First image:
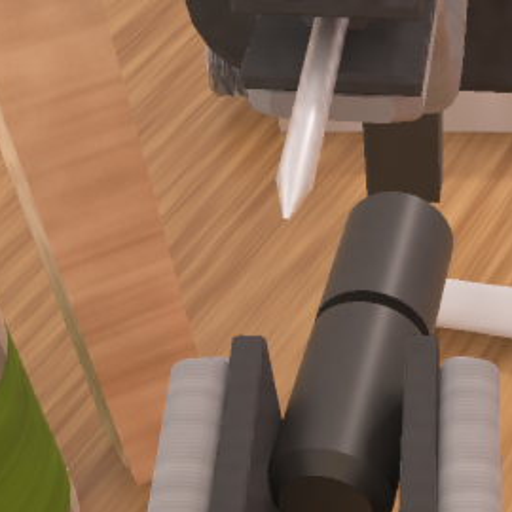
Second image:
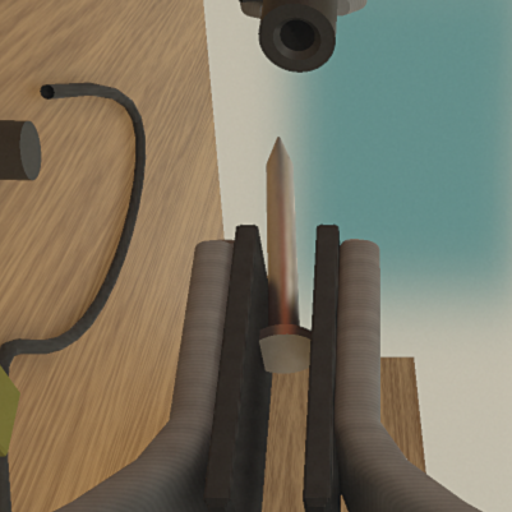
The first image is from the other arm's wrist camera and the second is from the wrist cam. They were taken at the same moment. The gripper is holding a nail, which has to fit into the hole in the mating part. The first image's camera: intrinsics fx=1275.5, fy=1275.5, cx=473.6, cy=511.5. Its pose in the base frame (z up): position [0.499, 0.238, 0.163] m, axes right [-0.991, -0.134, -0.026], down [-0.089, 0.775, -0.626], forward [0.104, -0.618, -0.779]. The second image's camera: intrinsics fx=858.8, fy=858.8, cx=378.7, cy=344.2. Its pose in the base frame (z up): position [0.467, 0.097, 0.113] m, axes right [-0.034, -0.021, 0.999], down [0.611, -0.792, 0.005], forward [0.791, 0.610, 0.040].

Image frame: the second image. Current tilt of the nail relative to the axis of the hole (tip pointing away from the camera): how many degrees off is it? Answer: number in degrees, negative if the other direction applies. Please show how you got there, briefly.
If it were straight, the nail would be seen about 39° from end-on
It's seen about 42° from end-on
Its tail end leans 42 - 39 = 3° further from the camera, so its tip points nearer to the camera
Answer: -3

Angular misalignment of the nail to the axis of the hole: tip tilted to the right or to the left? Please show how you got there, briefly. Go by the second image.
Tip at (278, 138)
20 mm back along its center line: (283, 294)
If it were straight, that would be at (262, 286)
The difference has a component of 21.4 px to the right
At about 11.48 px/mm, that's 21.4 / 11.48 = 1.9 mm
Its tail end leans asin(1.9 / 20) = 5° that way, so its tip points to the left
Answer: Left

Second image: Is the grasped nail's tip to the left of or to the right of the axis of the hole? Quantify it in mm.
Left, 0.8 mm

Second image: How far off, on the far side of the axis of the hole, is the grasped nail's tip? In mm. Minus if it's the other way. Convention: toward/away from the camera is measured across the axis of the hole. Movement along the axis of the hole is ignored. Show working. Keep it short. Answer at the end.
The second image: tip at (278, 138), hole at (297, 39)
The first image: tip at (286, 220), hole at (399, 237)
Let g be the gap along the axis, d the offset away from the second image's camera, and s the offset to the right in the second image
s ≈ -0.8 mm
In the second image it looks 9.7 mm out along the axis: 0.55 g + 0.84 d + 0.01 s = 9.7
In the first image it looks -1.1 mm out along the axis: 0.64 g - 0.31 d + 0.7 s = -1.1
Solving: g = 3.6 mm, d = 9.2 mm
Answer: 9.2

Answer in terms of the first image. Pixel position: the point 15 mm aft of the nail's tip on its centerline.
(316, 87)

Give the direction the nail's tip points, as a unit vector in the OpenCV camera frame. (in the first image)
[-0.07, 0.82, -0.57]

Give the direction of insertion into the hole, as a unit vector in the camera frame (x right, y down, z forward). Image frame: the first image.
[-0.13, 0.76, -0.63]

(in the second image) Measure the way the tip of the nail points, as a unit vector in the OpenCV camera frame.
[-0.09, -0.83, 0.56]

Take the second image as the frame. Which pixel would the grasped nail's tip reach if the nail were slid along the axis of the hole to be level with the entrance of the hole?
(281, 115)

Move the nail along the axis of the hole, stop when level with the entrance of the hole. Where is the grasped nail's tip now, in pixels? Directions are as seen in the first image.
(274, 252)
